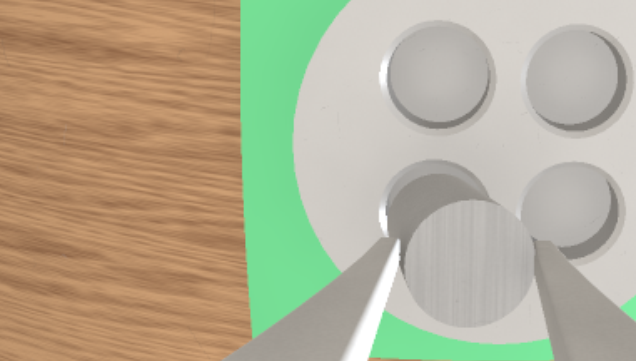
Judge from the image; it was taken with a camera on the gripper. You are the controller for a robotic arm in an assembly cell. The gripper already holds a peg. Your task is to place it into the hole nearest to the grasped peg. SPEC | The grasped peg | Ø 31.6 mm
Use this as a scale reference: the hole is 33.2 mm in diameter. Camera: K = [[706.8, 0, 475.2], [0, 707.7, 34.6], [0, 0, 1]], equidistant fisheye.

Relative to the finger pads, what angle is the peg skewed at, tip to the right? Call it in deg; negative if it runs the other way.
-11
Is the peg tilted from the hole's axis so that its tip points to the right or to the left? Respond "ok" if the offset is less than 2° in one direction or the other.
left
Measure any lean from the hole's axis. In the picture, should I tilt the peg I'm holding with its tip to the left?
No
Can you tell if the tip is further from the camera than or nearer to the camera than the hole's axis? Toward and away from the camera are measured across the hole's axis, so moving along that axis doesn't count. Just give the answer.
nearer
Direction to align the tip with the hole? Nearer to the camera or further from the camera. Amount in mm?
further, 1.2 mm
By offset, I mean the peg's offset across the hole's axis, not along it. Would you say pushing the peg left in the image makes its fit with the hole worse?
No
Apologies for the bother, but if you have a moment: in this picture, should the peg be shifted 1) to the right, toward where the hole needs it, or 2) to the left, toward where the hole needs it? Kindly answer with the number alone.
2
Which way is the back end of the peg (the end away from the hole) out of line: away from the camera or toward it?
Toward it
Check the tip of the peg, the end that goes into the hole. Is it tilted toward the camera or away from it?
Away from it
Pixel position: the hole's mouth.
[435, 214]
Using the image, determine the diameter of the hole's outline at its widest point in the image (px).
101 px
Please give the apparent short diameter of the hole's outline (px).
95 px
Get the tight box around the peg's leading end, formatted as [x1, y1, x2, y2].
[387, 174, 487, 272]
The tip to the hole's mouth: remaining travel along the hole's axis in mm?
13.1 mm
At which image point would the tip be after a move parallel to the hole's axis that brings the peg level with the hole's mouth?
[439, 211]
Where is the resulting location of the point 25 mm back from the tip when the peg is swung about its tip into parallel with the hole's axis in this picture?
[435, 252]
